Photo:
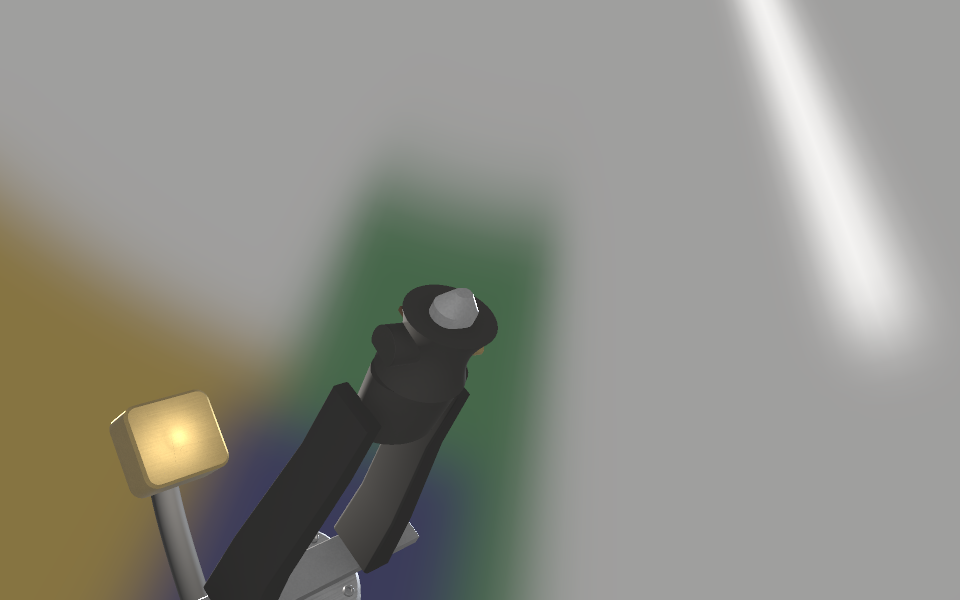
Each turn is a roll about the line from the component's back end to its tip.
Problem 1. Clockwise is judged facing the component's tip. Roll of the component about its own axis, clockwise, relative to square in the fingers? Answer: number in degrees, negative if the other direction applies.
+9
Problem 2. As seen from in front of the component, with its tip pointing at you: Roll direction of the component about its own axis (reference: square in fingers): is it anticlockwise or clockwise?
Clockwise
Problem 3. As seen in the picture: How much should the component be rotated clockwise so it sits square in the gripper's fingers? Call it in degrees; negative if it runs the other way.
-9
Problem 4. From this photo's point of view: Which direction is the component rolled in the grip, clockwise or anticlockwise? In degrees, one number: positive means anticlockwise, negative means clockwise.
-9
